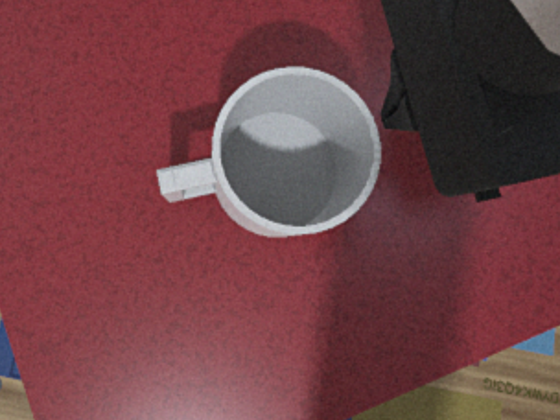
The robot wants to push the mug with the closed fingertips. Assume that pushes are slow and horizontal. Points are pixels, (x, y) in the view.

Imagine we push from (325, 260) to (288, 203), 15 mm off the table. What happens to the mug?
It slides along with almost no turn.
